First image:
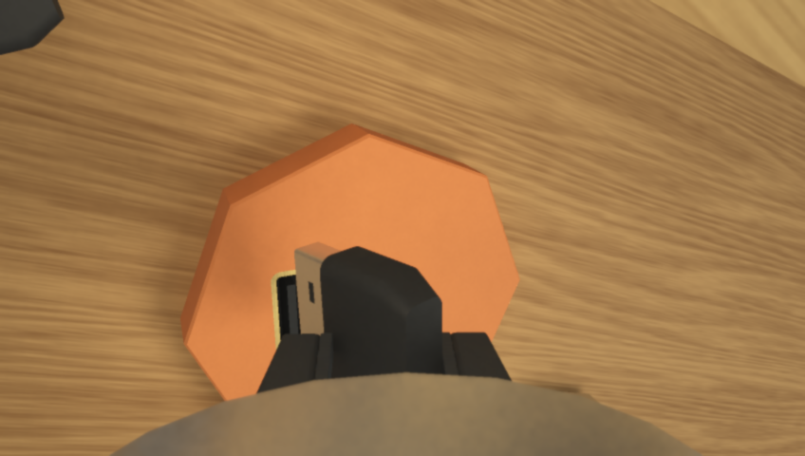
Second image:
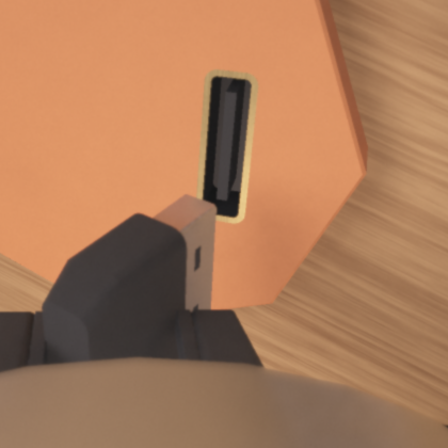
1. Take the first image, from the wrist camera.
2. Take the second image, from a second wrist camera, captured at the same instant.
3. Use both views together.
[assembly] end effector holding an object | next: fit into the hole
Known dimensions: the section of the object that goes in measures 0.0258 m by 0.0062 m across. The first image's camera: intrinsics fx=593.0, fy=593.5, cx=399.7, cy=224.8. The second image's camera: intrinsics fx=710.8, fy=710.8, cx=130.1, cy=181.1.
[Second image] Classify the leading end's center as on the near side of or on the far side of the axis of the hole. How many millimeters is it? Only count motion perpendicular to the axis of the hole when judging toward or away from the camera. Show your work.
The second image: leading end at (197, 265), hole at (225, 149)
The first image: leading end at (311, 306), hole at (294, 327)
Let g be the gap along the axis, d the offset away from the second image's camera, and s the offset to the right in the second image
s ≈ 3.6 mm
In the second image it looks 19.0 mm out along the axis: 0.44 g + 0.9 d - 0.03 s = 19.0
In the first image it looks -2.2 mm out along the axis: 0.54 g - 0.69 d - 0.48 s = -2.2
Solving: g = 16.2 mm, d = 13.3 mm
=> Far side, 13.3 mm

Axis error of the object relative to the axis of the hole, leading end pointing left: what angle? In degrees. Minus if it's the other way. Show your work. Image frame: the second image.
Leading end at (197, 265)
20 mm back along its center line: (120, 331)
If it were straight, that would be at (166, 341)
The difference has a component of 46.6 px left
At about 7.04 px/mm, that's 46.6 / 7.04 = 6.6 mm
Its tail end leans asin(6.6 / 20) = 19° that way, so its leading end points right
=> -19

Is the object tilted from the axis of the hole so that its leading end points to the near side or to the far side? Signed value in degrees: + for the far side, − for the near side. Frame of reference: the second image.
-10
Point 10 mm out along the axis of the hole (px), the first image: (305, 350)
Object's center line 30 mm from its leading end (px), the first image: (421, 364)
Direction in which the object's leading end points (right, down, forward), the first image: [-0.69, -0.22, 0.69]
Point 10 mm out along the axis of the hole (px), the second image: (213, 174)
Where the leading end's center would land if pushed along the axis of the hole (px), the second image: (217, 217)
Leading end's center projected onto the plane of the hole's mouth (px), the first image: (292, 272)
